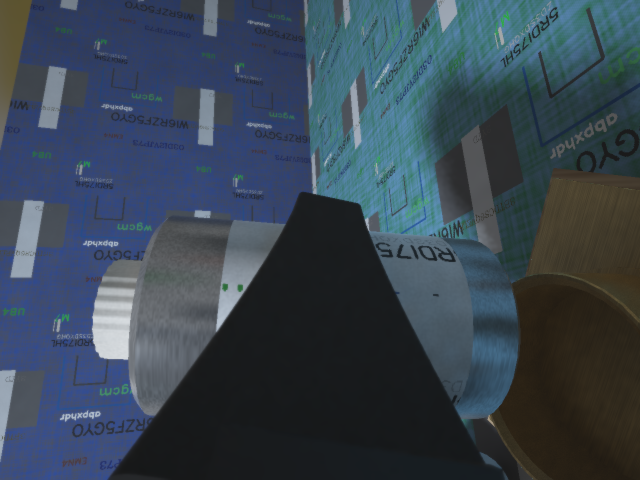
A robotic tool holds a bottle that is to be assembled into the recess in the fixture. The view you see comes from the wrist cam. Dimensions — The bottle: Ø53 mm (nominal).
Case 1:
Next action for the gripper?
Swing the bottle's rear end 5° toward the bottom of the picture and 8° to the near side, pivoting on its leading end. Shift the bottle 17 mm toward the bottom of the picture and 13 mm to the near side. Then push it straight in.
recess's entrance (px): (552, 383)
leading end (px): (468, 325)
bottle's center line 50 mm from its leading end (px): (308, 317)
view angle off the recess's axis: 44°
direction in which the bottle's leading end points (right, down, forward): [0.99, 0.08, 0.14]
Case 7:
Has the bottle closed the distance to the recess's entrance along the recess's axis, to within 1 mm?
no
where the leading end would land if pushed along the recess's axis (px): (506, 323)
